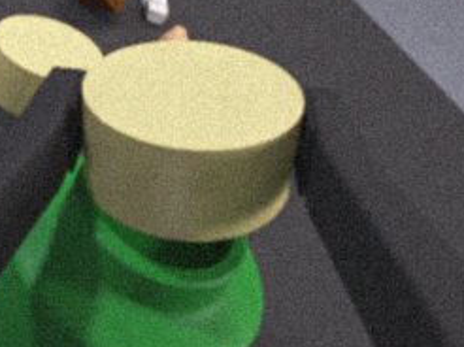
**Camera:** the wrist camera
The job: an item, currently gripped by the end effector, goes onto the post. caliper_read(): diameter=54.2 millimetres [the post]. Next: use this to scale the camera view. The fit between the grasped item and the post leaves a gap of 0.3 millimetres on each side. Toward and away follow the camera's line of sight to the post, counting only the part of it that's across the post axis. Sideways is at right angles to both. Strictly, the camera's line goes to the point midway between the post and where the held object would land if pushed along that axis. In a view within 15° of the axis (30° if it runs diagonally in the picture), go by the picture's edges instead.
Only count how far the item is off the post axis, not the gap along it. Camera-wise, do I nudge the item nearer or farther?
nearer
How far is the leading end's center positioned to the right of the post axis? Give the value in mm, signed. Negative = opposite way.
0.0
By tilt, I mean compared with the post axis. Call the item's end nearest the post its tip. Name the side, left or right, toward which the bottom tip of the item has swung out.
right
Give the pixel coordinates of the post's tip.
[164, 206]
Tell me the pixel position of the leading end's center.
[184, 170]
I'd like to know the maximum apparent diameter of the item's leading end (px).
206
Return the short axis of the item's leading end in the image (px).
123
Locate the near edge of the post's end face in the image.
[132, 261]
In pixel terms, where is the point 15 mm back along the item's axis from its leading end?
[188, 126]
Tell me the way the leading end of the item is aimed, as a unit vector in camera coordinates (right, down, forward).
[-0.02, 0.89, 0.46]
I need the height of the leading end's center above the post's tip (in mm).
11.7
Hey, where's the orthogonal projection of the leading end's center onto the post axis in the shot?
[180, 177]
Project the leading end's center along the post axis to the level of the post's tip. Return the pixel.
[168, 198]
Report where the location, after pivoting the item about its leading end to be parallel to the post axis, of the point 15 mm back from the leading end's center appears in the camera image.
[207, 131]
